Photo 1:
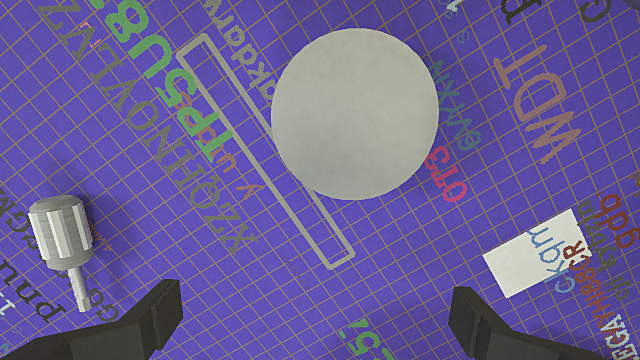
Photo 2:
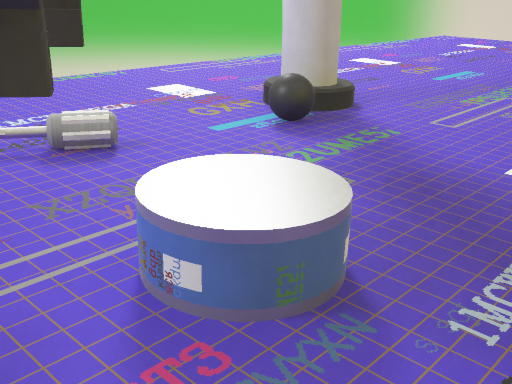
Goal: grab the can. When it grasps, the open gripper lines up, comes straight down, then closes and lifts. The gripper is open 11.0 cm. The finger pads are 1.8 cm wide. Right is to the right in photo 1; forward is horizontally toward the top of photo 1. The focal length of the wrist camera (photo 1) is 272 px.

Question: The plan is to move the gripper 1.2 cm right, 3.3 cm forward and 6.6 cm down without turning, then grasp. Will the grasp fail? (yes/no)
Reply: yes

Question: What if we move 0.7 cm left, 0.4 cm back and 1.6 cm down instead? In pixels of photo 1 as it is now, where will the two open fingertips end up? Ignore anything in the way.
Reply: [183, 283] and [418, 289]

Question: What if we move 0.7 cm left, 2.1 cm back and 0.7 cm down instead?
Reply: [181, 328] and [423, 334]

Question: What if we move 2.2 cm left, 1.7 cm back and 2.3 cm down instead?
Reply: [165, 296] and [382, 301]
